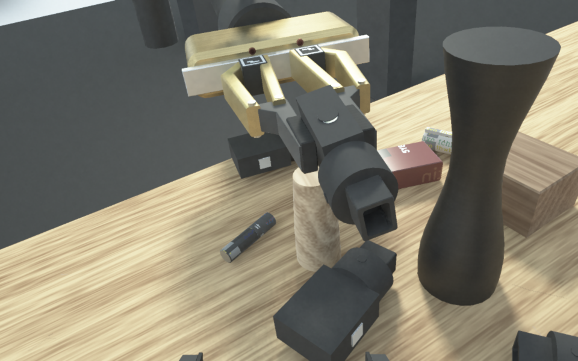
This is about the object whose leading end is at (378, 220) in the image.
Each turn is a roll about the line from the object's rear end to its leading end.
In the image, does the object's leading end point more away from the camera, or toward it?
toward
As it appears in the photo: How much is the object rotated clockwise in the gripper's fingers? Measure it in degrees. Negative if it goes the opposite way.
-10.7
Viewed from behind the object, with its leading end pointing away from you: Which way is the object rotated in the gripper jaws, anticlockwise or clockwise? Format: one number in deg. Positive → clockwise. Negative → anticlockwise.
10.7
